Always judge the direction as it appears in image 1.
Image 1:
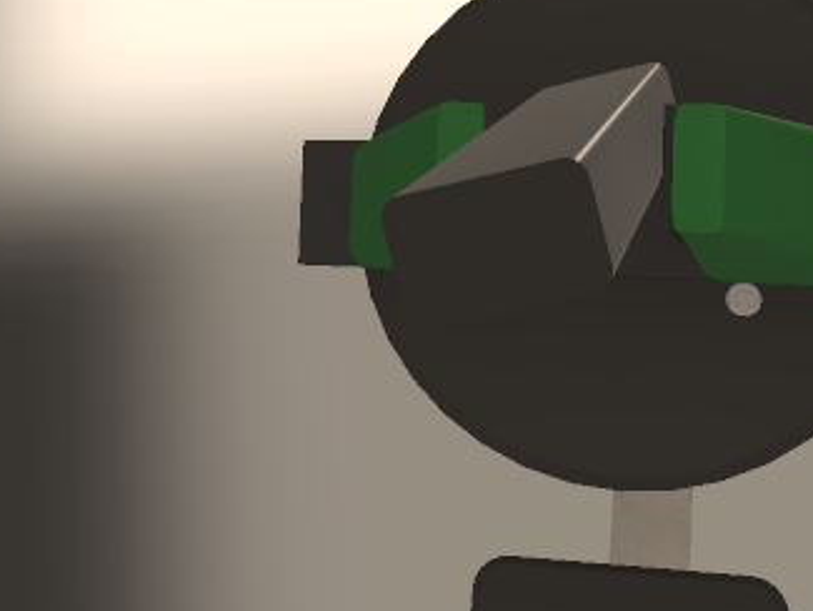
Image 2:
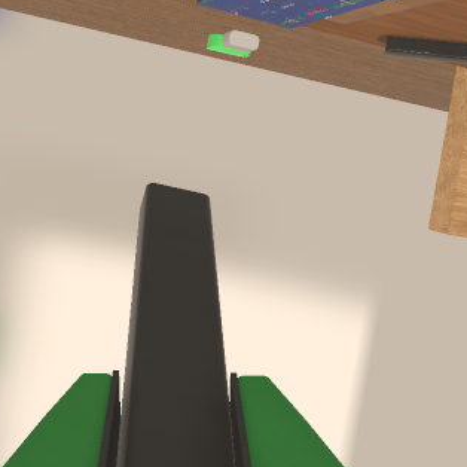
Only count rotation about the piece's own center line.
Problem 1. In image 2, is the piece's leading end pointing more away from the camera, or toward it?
Away
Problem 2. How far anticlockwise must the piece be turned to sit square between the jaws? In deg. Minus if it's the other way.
-14
